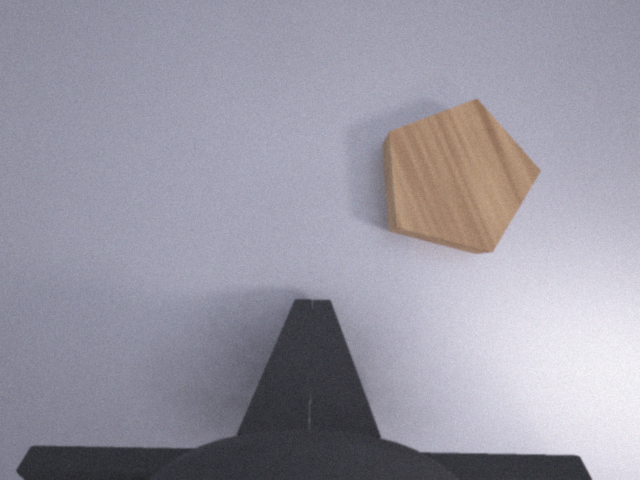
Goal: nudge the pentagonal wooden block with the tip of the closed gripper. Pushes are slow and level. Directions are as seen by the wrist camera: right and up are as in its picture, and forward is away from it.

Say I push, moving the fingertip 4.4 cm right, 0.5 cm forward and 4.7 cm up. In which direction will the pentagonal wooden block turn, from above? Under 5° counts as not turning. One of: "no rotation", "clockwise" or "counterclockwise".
clockwise
